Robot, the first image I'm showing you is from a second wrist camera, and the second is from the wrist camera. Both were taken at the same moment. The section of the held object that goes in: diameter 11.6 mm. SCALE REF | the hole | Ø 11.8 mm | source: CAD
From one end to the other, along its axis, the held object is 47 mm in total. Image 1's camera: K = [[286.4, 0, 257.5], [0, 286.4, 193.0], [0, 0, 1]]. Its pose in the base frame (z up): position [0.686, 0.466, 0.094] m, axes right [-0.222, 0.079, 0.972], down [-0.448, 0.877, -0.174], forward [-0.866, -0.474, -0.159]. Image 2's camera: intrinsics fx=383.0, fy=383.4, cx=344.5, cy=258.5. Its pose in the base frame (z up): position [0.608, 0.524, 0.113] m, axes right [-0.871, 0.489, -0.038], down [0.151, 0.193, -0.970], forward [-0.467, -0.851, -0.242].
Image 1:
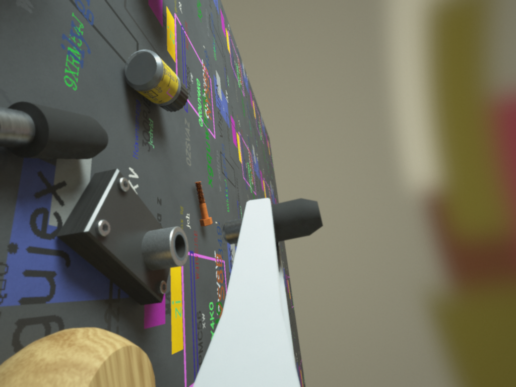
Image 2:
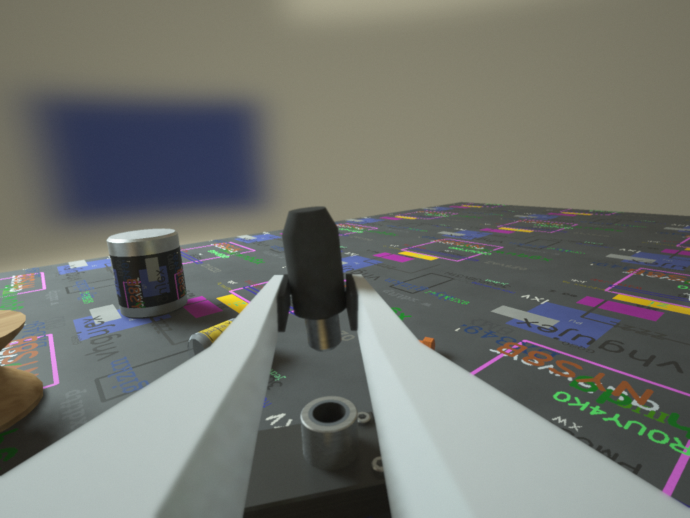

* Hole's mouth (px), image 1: (180, 246)
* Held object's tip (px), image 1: (225, 233)
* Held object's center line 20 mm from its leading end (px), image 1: (264, 225)
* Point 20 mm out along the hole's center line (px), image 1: (218, 240)
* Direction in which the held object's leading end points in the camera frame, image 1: [-0.95, 0.23, 0.21]
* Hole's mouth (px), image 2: (329, 412)
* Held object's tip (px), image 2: (325, 345)
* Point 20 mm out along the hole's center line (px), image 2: (326, 360)
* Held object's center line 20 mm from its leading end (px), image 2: (318, 291)
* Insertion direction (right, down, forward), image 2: [0.04, 0.97, 0.24]
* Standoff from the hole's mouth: 23 mm
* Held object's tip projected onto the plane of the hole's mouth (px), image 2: (328, 405)
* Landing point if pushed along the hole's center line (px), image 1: (182, 240)
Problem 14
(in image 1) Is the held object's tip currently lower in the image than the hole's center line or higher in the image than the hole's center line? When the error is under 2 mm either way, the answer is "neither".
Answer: Higher
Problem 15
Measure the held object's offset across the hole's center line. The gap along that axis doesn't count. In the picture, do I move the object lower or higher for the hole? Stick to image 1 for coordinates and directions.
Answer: Move it lower in the picture.
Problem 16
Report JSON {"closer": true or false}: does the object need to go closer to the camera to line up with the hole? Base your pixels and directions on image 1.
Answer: {"closer": true}
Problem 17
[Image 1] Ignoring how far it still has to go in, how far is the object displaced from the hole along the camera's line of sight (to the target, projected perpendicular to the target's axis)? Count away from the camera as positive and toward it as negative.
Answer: +3 mm
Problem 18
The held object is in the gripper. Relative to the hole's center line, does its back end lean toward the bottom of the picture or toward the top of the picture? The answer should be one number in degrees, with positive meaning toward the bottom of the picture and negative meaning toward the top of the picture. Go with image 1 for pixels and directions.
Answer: -3
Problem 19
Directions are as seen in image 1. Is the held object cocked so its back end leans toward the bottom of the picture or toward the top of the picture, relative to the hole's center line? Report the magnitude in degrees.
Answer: 3° up
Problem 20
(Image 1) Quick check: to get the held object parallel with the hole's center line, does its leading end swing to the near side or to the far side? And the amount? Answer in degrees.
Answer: 3° to the near side
